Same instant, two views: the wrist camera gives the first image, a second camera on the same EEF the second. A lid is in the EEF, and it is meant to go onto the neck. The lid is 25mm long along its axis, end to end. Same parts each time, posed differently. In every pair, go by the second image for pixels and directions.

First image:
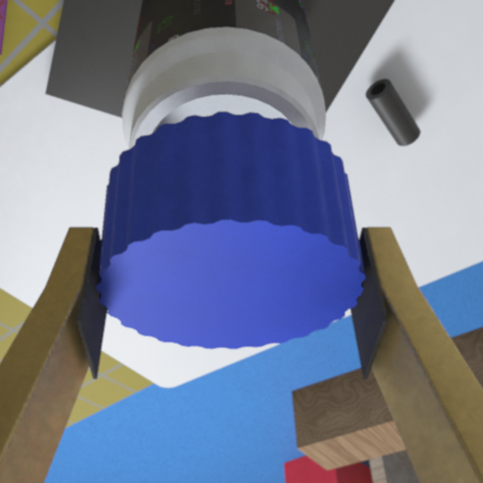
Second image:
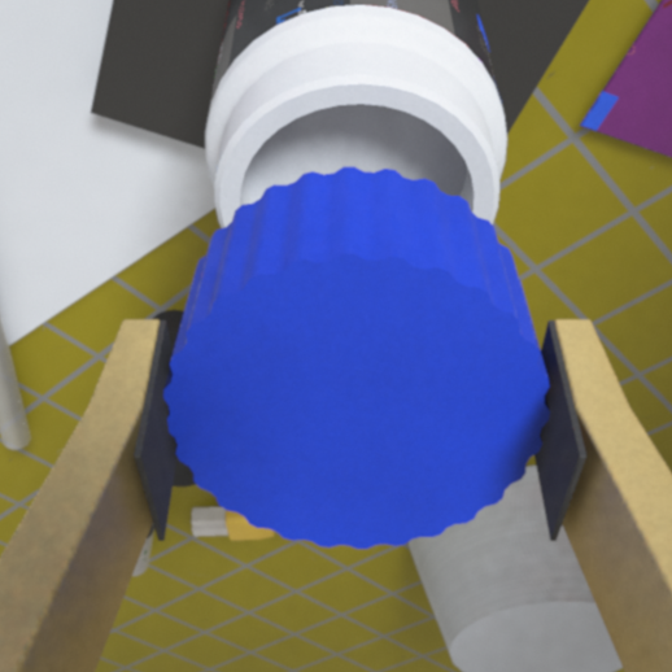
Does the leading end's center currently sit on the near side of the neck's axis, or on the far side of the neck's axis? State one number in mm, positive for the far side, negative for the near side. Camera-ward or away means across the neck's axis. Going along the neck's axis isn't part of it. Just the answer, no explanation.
+7
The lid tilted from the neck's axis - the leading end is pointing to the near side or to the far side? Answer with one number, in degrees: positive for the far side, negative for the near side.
+10
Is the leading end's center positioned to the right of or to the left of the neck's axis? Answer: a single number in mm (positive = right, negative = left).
-1
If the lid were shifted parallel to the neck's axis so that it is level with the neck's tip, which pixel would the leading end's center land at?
(354, 237)

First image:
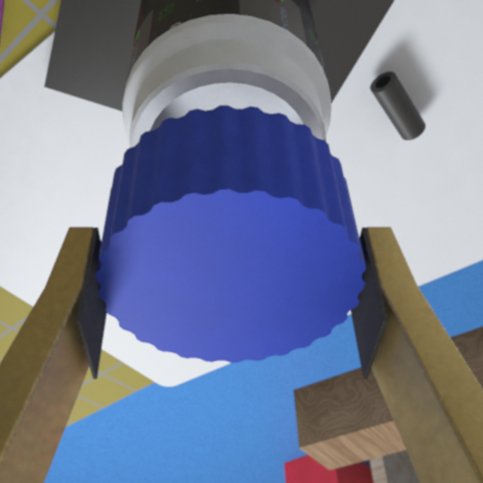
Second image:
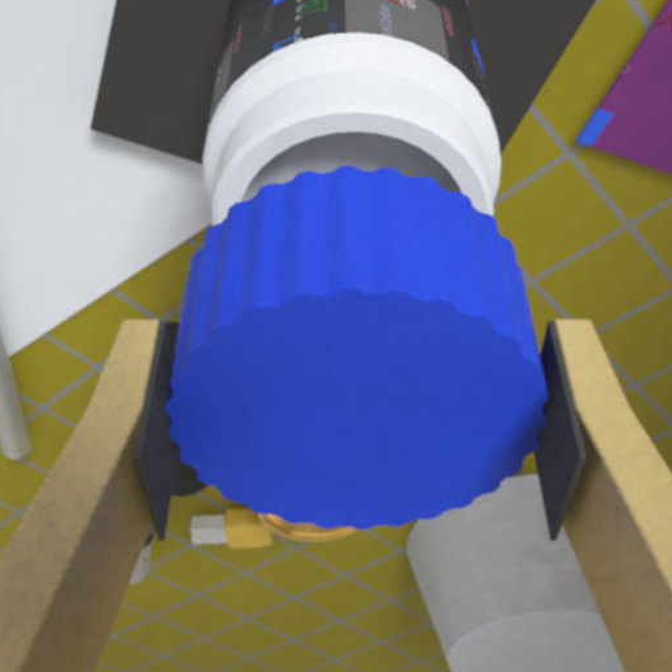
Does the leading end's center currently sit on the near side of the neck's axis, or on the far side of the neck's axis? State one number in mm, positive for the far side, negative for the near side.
0
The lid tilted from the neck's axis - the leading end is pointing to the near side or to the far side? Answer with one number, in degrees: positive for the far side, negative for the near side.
0
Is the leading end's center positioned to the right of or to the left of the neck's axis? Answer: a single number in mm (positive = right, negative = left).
0
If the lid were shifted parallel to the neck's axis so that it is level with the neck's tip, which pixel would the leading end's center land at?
(352, 231)

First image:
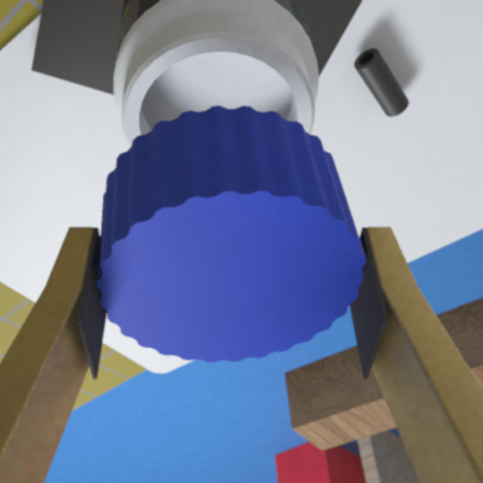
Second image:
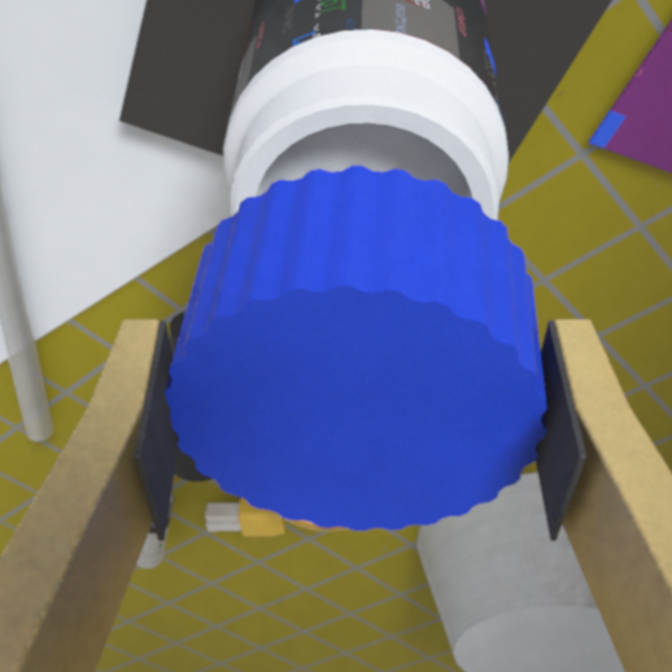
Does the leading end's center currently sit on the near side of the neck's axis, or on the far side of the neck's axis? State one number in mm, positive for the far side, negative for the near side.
-3
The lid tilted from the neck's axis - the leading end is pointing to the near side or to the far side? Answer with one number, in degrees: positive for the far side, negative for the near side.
0
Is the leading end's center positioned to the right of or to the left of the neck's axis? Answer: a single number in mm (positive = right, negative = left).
0
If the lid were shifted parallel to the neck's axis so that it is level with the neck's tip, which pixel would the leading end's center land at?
(365, 205)

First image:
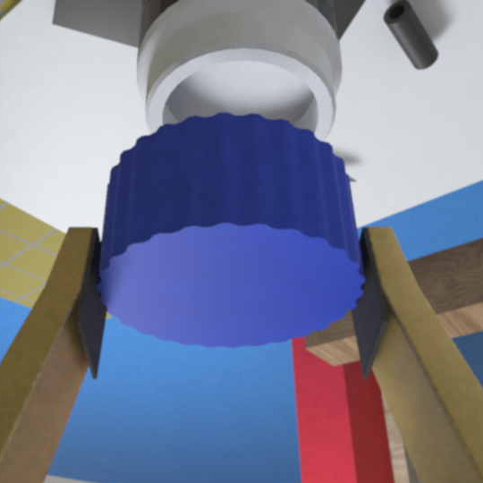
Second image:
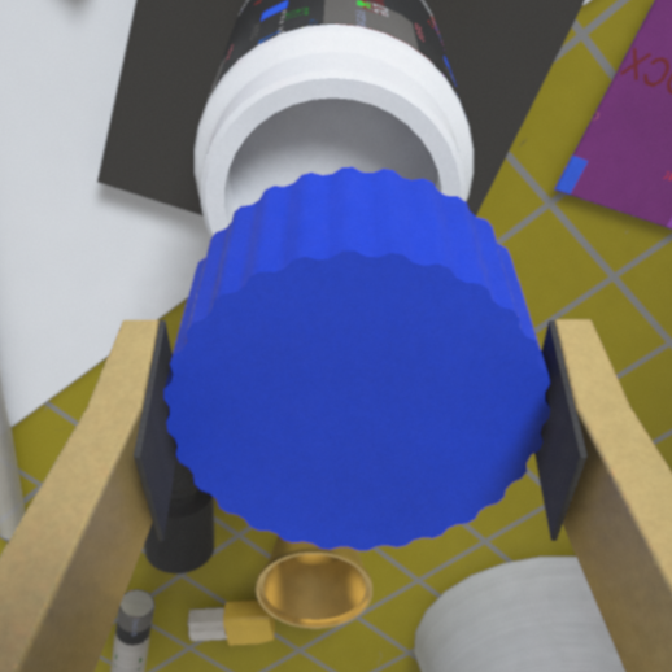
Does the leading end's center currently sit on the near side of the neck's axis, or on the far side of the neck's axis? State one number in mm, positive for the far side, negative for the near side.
+7
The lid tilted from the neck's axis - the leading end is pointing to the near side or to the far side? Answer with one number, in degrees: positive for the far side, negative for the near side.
0
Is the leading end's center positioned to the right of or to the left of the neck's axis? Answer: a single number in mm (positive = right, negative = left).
+4
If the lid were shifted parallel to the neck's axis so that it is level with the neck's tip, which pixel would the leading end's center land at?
(352, 237)

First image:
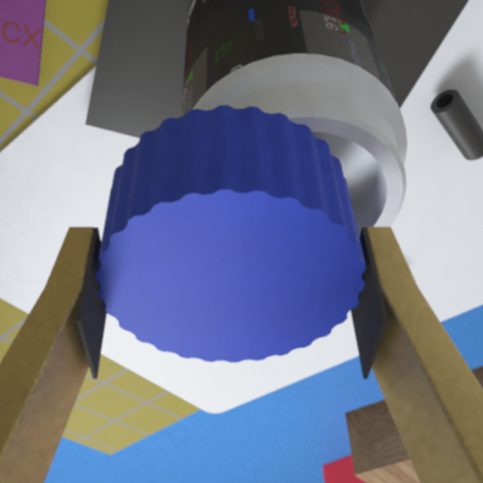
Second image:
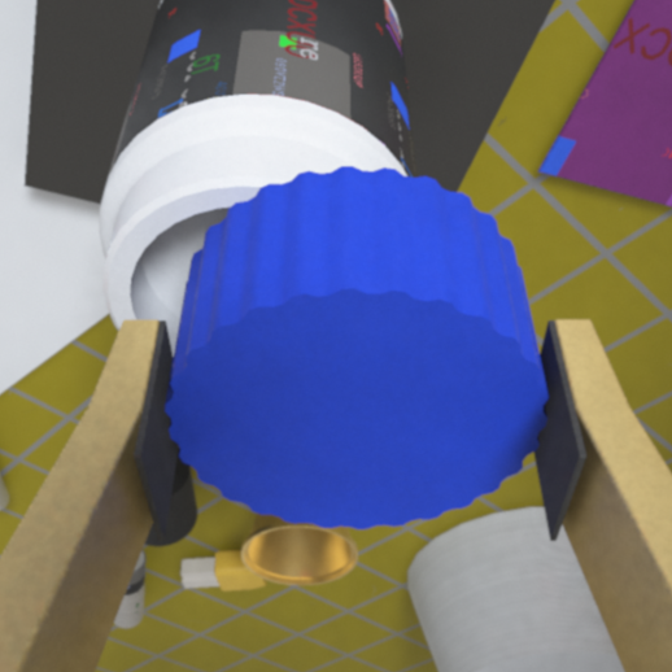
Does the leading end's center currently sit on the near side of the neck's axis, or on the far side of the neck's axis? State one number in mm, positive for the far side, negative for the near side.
-1
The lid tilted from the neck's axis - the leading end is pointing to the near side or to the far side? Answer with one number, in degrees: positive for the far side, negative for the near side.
0
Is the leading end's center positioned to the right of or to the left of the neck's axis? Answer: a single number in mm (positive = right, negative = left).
+16
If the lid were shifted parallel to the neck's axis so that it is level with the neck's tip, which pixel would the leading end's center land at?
(354, 305)

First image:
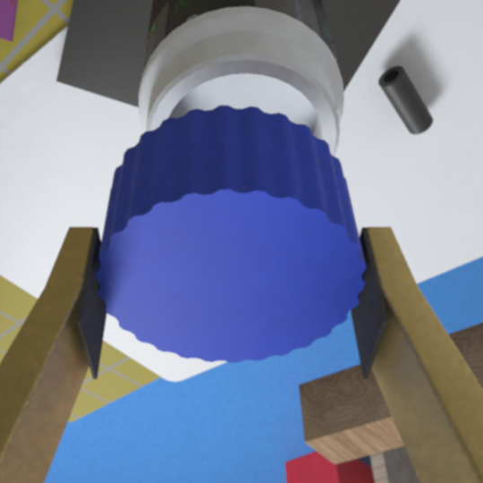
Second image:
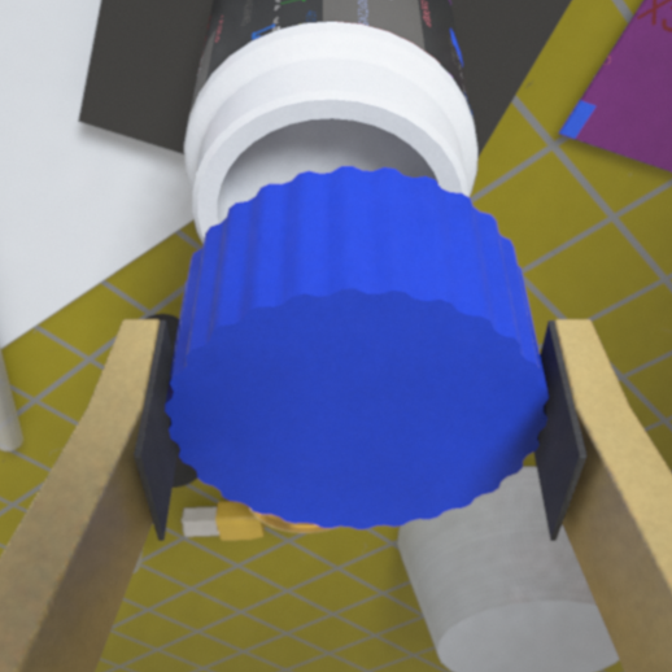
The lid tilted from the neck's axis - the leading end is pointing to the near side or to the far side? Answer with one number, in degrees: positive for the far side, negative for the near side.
0
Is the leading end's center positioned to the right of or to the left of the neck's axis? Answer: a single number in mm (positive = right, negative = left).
+4
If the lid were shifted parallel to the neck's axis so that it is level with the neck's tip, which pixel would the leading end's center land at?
(352, 217)
